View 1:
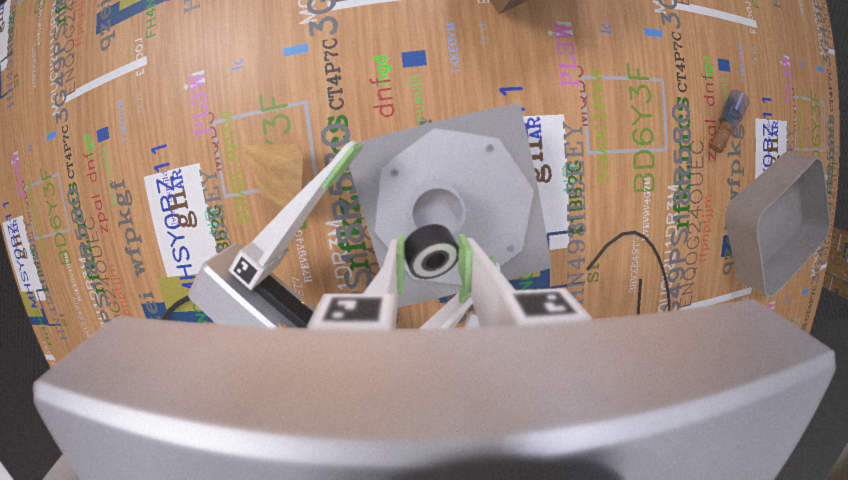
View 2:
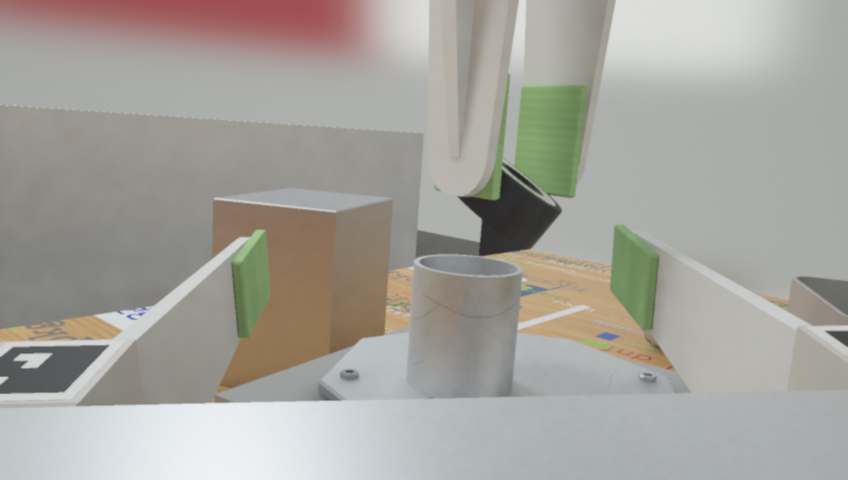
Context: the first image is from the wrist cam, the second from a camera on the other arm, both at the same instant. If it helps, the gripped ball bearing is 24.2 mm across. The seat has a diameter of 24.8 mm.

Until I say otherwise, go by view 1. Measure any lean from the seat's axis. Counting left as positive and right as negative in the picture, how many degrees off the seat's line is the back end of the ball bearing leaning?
-18°
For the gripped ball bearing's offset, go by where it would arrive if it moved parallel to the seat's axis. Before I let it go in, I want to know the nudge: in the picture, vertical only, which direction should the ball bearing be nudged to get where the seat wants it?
Up
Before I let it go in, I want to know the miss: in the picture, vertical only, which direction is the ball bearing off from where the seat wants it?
Down
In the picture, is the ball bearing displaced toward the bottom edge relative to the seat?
Yes
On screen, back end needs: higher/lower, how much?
Higher, 27°
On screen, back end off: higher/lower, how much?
Lower, 27°
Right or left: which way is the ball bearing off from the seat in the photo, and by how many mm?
Left, 6 mm
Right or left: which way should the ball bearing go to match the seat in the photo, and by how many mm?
Right, 6 mm
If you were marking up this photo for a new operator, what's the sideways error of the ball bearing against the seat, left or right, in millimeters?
Left, 6 mm
